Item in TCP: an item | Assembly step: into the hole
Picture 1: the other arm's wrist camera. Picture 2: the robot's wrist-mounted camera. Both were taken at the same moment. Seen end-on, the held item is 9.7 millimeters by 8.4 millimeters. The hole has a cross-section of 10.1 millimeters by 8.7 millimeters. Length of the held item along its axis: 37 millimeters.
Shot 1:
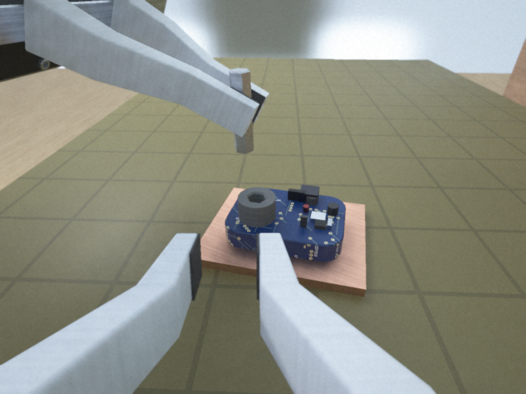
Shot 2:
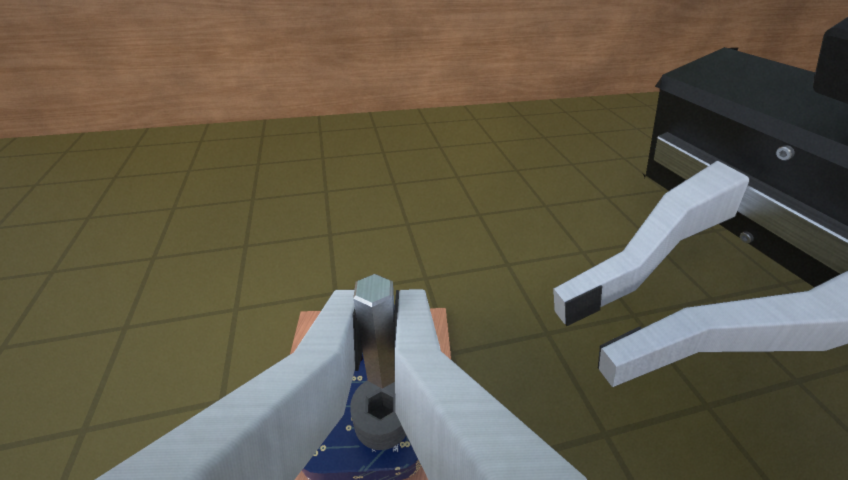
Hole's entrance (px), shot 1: [256, 197]
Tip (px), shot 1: [244, 150]
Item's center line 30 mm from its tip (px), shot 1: [240, 87]
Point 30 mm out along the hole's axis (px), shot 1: [255, 145]
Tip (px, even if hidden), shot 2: [383, 373]
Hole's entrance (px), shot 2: [380, 403]
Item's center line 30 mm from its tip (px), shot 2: [375, 308]
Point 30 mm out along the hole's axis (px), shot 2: [375, 355]
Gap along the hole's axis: 28 mm
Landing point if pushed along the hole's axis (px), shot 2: [387, 417]
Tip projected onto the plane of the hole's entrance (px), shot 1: [246, 198]
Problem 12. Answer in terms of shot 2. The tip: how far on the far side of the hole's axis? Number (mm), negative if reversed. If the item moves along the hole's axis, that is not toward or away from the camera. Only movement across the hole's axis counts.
-5
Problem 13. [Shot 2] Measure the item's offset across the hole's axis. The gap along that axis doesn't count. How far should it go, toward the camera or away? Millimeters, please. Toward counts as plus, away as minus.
-5 mm
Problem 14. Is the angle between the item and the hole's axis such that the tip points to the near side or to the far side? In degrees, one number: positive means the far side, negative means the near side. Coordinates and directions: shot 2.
1
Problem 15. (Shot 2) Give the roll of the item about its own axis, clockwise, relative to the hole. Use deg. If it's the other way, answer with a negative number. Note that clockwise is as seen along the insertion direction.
1
